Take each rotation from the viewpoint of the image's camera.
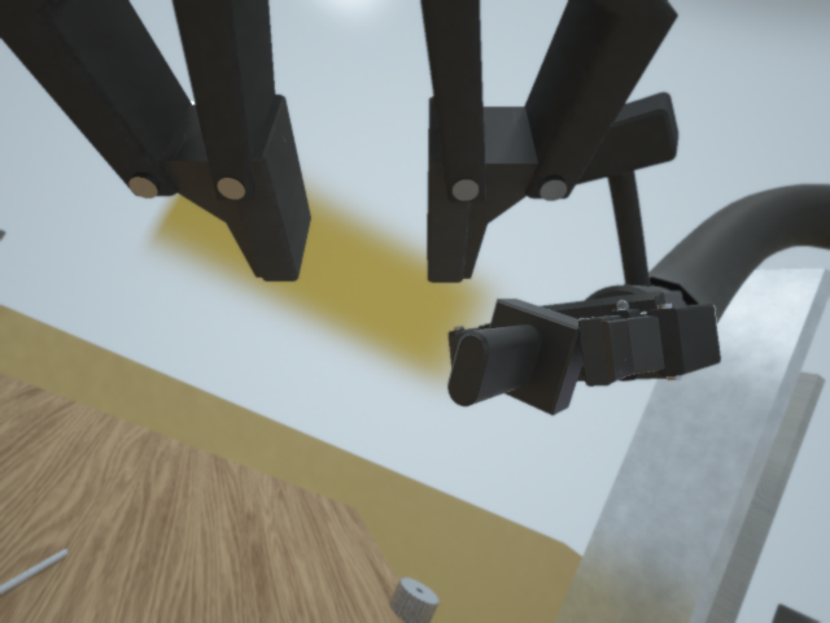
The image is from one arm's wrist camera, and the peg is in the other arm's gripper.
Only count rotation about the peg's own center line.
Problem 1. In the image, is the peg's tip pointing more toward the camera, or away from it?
toward
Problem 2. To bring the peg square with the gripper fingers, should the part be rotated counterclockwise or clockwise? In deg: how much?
counterclockwise, 24°
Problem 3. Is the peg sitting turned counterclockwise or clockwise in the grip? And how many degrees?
clockwise, 24°
